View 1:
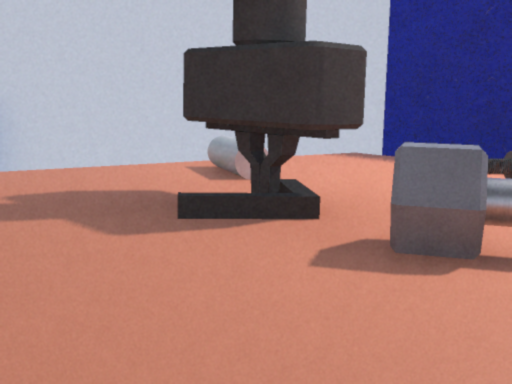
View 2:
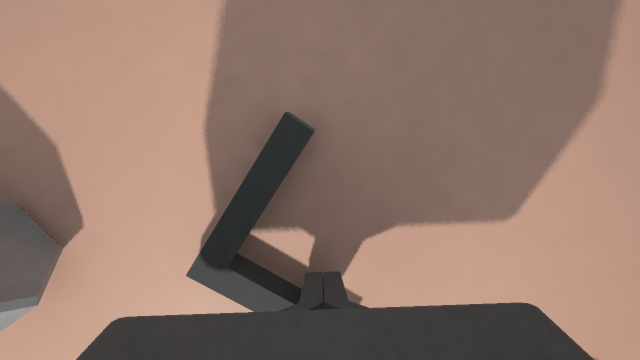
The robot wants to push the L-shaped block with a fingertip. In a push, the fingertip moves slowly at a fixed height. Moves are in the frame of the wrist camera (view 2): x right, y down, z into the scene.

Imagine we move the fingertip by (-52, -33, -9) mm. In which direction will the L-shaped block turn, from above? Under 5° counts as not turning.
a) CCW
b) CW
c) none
c

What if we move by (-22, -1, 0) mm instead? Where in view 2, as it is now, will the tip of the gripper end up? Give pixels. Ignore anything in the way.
(280, 280)
